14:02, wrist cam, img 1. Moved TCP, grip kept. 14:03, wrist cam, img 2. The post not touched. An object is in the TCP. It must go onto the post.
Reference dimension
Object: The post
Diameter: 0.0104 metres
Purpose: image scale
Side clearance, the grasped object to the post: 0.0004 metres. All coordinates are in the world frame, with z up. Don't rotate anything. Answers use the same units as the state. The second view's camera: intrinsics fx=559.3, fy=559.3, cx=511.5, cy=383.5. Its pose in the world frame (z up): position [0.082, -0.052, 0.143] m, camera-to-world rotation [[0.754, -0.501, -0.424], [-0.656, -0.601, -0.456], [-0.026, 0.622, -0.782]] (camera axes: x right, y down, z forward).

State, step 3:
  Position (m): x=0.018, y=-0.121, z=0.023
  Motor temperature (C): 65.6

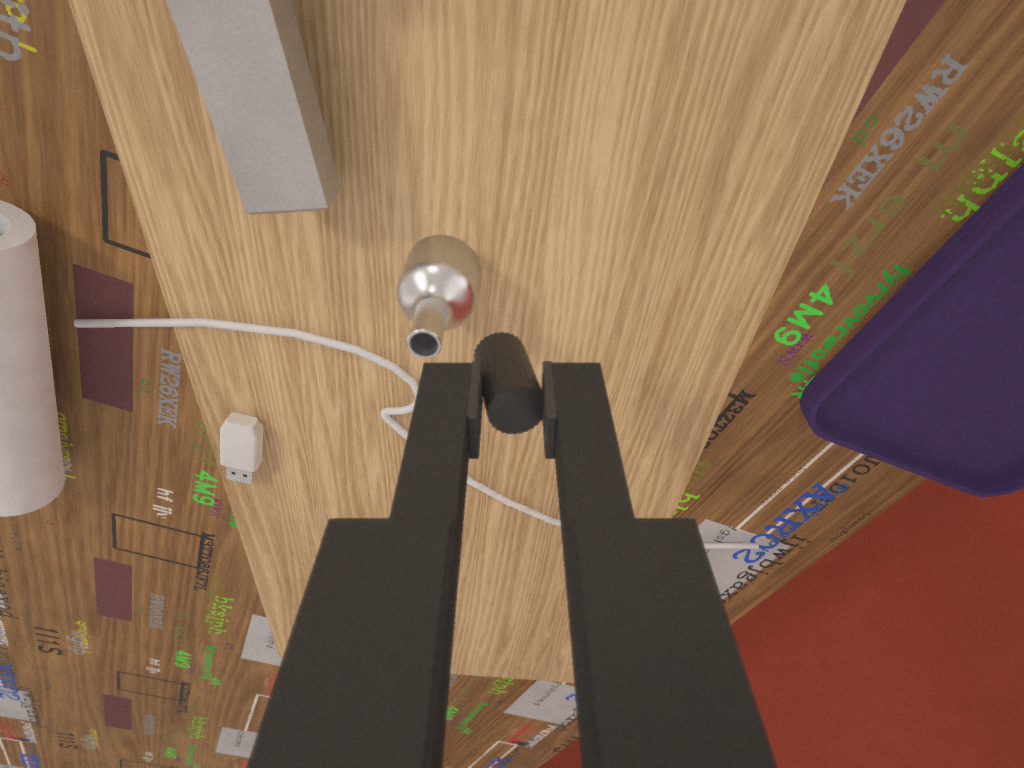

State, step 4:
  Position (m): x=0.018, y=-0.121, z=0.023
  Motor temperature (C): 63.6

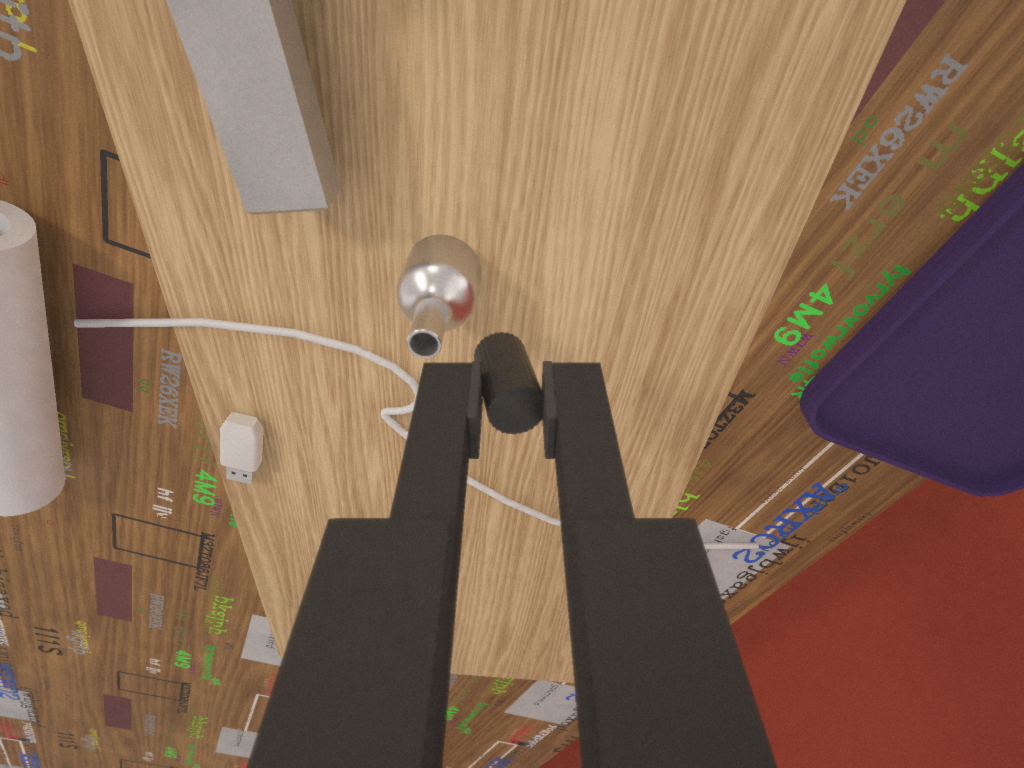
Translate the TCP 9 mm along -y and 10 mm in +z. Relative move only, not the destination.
x=0.000, y=-0.009, z=0.010
